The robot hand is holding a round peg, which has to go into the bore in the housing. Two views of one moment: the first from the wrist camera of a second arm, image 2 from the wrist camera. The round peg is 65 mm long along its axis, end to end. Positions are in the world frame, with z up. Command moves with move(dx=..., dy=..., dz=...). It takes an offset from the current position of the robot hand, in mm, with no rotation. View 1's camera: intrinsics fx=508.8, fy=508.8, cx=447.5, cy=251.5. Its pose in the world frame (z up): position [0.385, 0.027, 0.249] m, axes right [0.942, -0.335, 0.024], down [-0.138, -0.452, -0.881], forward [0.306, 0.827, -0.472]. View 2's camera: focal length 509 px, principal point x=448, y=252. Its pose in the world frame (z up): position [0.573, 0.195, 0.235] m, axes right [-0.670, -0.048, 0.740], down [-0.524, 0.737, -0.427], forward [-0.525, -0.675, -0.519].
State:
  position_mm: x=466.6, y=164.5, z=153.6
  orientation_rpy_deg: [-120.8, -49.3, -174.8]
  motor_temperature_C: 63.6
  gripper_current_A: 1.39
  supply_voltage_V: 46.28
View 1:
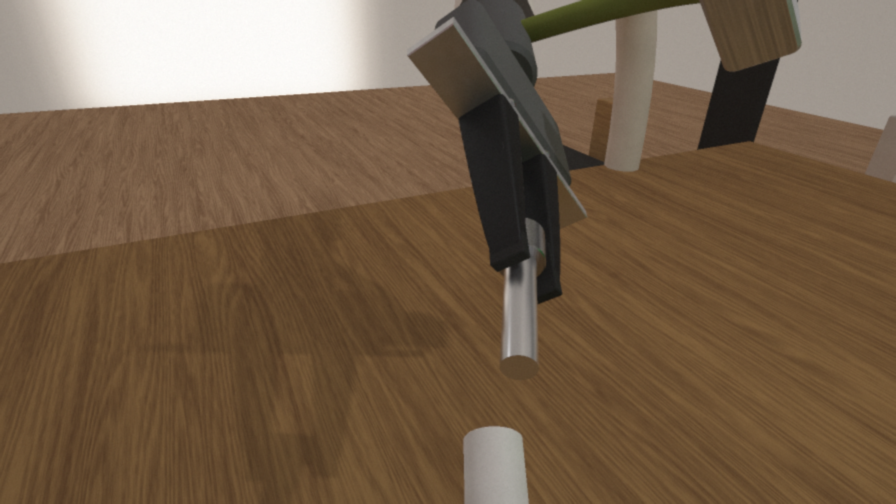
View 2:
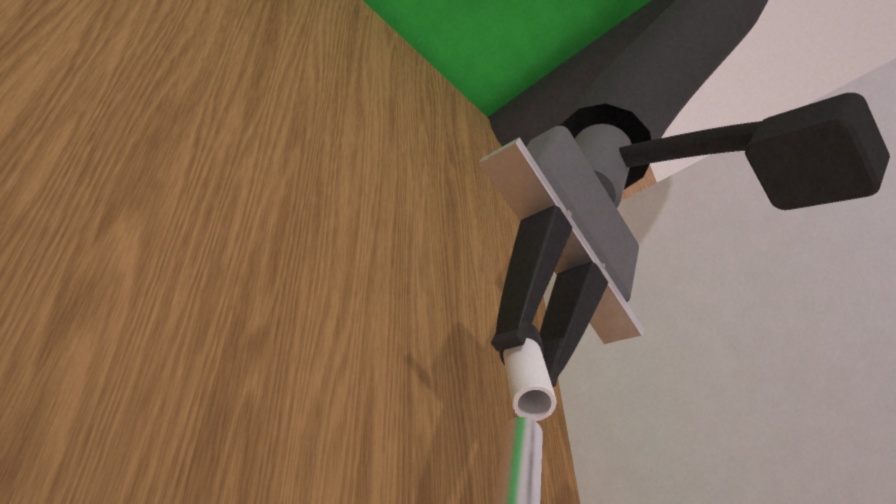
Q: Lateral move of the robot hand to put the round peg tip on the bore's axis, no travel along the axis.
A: move(dx=-9.0, dy=2.5, dz=1.8)
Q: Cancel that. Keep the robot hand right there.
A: move(dx=0.0, dy=0.0, dz=0.0)
